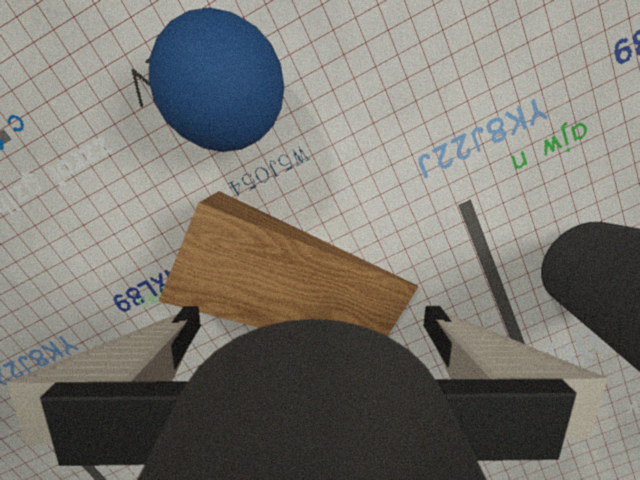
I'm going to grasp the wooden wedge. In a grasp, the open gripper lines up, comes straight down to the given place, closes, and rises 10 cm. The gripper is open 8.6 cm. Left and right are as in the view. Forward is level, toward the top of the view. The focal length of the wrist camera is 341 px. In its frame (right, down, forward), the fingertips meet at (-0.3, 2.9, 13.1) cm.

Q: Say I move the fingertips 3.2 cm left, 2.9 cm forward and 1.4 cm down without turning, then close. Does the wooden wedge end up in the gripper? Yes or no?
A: No
